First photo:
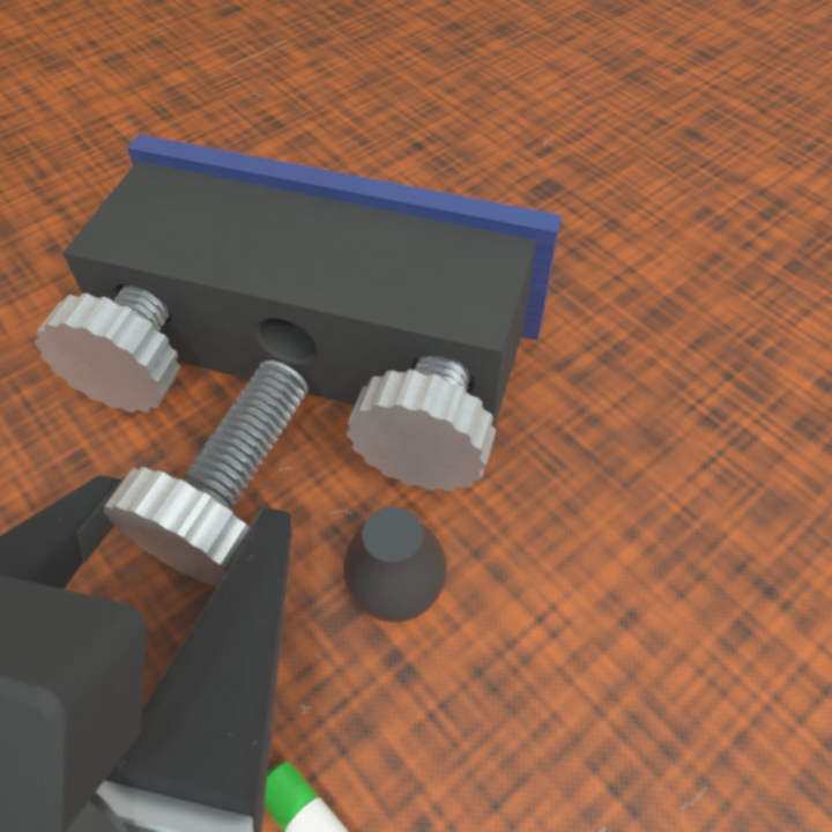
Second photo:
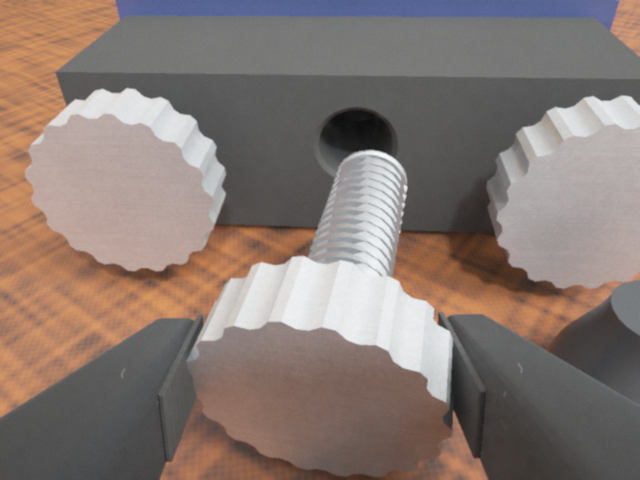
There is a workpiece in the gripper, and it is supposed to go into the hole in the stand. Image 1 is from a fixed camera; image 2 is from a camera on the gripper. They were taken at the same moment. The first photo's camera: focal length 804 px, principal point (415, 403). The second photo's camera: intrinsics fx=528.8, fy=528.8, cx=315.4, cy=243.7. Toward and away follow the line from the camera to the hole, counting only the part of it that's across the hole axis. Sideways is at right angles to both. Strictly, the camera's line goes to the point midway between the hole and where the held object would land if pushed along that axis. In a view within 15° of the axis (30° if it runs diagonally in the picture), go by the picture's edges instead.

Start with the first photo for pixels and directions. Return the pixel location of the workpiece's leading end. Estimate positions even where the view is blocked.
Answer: (285, 377)
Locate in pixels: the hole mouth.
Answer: (286, 341)
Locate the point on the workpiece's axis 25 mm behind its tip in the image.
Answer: (238, 446)
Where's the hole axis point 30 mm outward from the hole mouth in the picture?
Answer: (244, 422)
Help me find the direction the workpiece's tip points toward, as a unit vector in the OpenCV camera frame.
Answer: [0.43, -0.77, 0.48]
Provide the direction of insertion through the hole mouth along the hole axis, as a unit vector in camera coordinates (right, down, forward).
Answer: [0.29, -0.77, 0.57]
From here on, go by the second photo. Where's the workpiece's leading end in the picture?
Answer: (371, 179)
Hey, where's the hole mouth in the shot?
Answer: (355, 146)
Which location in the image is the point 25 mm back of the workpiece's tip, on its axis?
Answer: (352, 255)
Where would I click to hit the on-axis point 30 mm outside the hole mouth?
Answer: (352, 221)
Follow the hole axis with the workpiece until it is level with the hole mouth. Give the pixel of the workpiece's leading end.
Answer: (371, 155)
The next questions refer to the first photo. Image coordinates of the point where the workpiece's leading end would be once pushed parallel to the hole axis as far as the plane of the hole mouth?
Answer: (299, 349)
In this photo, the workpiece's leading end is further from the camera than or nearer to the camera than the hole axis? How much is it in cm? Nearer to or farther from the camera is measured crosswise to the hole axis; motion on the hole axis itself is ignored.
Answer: 0.04 cm further
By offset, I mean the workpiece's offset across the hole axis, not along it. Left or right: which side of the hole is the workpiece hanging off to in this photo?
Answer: right
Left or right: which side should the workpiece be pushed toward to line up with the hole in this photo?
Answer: left
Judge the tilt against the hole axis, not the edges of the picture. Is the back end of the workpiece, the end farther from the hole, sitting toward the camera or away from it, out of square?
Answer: Away from it
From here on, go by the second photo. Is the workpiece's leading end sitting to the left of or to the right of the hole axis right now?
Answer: right
